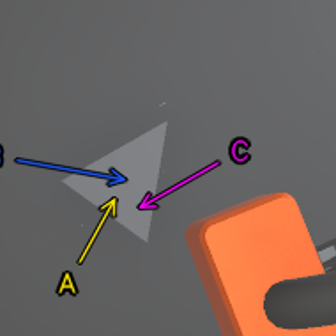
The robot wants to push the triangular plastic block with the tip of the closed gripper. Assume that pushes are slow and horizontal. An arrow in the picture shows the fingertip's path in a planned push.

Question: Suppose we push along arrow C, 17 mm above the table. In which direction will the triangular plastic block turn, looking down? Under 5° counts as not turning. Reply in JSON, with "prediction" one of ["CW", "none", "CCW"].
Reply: {"prediction": "CW"}
